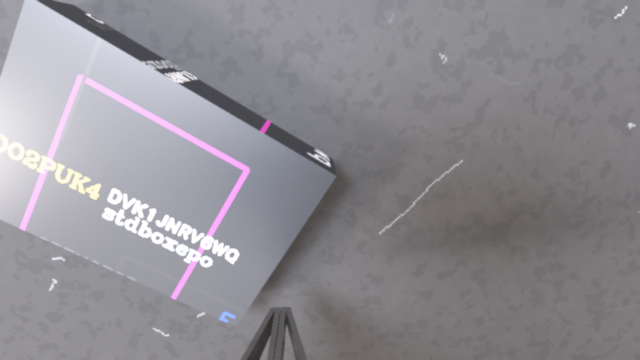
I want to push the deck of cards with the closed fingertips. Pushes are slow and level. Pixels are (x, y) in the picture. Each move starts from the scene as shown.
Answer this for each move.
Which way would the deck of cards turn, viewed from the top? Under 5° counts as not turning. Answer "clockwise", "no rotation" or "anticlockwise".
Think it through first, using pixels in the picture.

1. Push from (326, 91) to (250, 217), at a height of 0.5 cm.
Center of mass: (161, 178)
Looking along the push, its line passes 3.1 cm left of the center of mass.
Pushing on the left turns it clockwise.
Answer: clockwise

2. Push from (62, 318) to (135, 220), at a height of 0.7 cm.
Center of mass: (161, 178)
Looking along the push, its line passes 0.1 cm right of the center of mass.
That leaves almost no lever to turn it.
Answer: no rotation
